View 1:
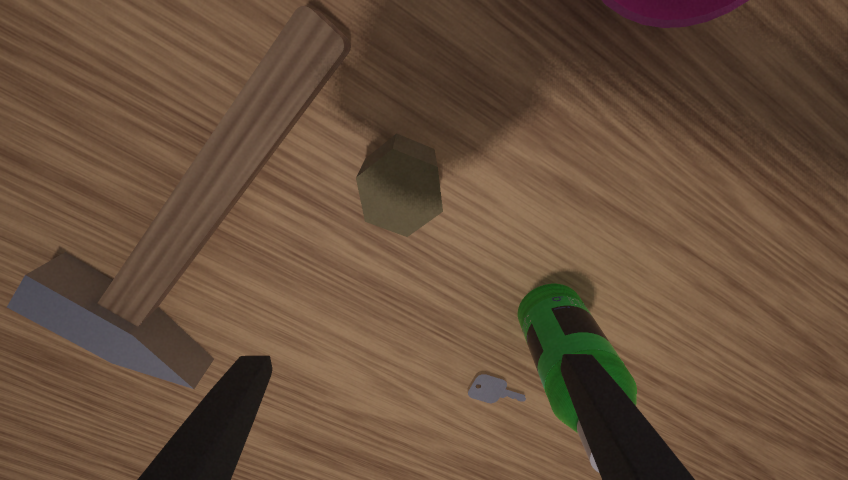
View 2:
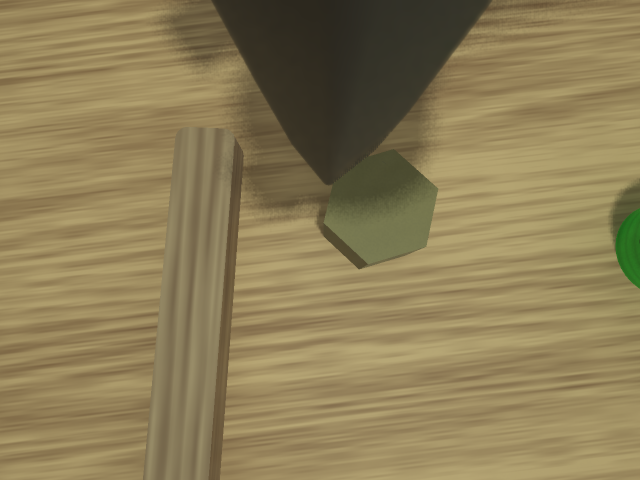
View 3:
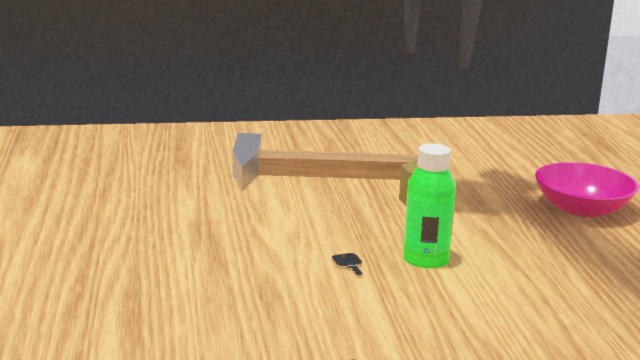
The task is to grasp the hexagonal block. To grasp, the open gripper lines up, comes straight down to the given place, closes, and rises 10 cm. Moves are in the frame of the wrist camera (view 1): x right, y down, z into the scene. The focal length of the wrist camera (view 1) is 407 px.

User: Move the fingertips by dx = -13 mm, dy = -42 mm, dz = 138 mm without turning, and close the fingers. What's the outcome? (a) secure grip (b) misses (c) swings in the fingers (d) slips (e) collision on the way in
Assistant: d

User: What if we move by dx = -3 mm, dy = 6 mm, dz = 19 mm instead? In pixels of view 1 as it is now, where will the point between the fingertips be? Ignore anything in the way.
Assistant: [407, 361]

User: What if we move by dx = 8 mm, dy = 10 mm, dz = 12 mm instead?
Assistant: [451, 389]

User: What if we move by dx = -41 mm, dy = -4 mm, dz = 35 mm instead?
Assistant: [287, 316]

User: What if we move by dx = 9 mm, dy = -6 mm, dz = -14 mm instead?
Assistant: [465, 351]

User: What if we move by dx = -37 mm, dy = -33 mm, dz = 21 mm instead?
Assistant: [284, 220]

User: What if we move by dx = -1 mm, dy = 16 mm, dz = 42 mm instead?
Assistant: [417, 371]

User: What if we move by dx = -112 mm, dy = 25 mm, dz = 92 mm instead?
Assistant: [171, 356]
